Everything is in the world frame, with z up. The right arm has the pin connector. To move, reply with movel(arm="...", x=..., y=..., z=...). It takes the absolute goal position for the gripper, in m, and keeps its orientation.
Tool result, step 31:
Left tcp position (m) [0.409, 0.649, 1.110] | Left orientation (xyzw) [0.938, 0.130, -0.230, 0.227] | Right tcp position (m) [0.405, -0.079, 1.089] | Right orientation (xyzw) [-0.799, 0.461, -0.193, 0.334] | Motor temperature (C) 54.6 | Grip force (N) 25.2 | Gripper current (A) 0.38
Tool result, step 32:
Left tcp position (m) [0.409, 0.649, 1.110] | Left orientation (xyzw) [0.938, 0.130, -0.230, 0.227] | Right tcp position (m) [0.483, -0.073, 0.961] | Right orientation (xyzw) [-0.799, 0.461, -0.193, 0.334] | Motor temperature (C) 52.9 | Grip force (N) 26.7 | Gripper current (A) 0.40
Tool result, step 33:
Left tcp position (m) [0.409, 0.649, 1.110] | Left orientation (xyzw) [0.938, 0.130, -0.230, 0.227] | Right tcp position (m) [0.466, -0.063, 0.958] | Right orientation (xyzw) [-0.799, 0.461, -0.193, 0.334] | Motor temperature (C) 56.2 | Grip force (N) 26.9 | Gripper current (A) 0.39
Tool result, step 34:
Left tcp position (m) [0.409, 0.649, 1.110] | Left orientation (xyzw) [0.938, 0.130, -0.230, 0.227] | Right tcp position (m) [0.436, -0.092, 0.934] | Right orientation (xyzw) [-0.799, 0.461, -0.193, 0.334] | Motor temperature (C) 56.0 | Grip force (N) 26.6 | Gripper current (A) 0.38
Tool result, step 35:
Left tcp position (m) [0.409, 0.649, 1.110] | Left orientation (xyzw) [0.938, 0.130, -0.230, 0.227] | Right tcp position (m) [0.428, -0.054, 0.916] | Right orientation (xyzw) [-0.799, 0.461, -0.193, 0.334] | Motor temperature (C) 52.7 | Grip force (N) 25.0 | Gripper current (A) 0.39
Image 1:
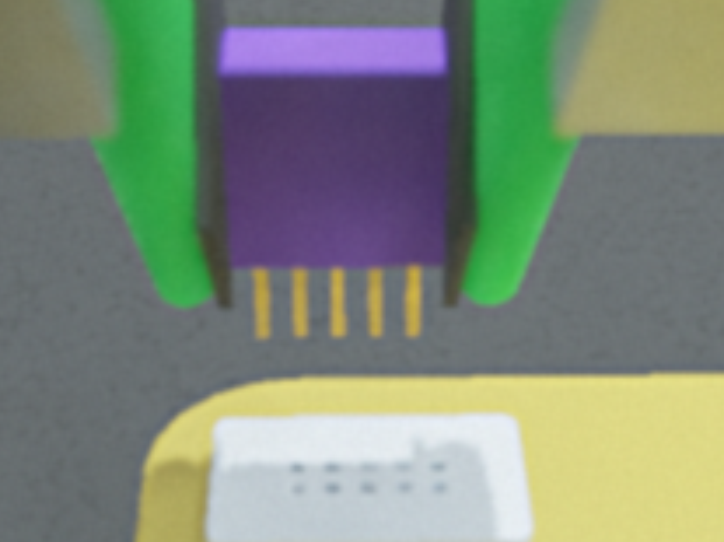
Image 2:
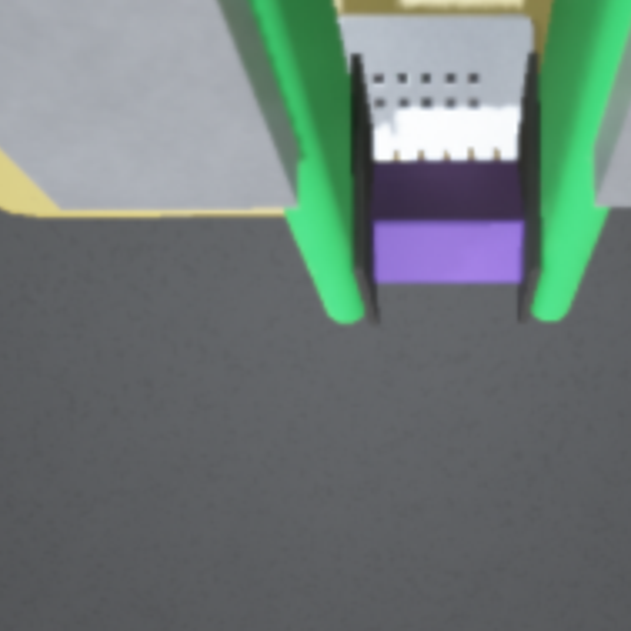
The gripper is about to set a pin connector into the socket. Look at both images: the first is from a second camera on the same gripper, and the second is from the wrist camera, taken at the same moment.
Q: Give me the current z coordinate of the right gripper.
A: 0.916 m
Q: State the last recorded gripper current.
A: 0.39 A
